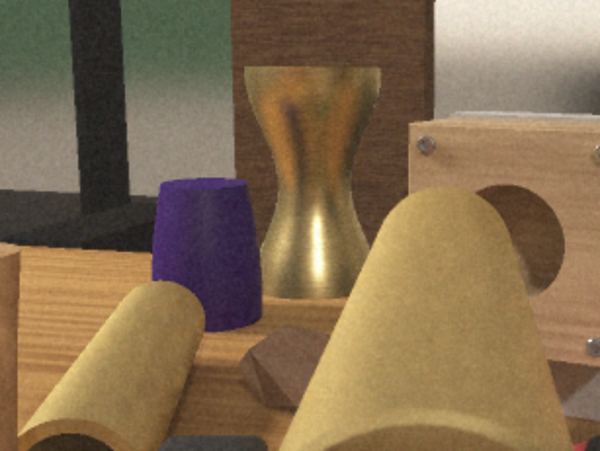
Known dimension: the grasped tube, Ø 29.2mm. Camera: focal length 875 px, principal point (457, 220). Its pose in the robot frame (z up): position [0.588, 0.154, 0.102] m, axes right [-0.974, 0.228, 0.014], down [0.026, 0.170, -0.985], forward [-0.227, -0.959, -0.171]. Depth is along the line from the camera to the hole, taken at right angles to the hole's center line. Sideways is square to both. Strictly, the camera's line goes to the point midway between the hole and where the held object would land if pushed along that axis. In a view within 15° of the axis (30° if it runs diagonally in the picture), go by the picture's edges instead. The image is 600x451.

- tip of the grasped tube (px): (443, 253)
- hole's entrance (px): (506, 243)
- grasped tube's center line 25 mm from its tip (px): (441, 283)
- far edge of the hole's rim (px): (458, 268)
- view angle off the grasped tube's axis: 13°
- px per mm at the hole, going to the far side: 3.6
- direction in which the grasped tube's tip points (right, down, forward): [0.00, -0.18, 0.98]
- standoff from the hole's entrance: 41.1 mm
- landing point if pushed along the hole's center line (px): (506, 223)
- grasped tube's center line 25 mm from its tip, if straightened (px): (392, 279)
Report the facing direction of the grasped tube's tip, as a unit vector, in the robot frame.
[-0.23, -0.97, 0.01]
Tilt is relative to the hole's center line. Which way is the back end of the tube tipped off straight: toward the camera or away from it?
The back end is tipped toward the camera.
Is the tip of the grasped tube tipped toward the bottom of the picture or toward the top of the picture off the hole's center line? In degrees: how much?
11° up
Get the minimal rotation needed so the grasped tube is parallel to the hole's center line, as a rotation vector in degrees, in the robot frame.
[0, 0, -22]
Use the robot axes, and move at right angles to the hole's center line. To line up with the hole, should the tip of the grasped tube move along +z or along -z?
-z
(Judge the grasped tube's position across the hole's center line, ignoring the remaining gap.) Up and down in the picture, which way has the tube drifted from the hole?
Up
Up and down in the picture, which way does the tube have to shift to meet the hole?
Down
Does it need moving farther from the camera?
Yes.
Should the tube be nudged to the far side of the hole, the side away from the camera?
Yes
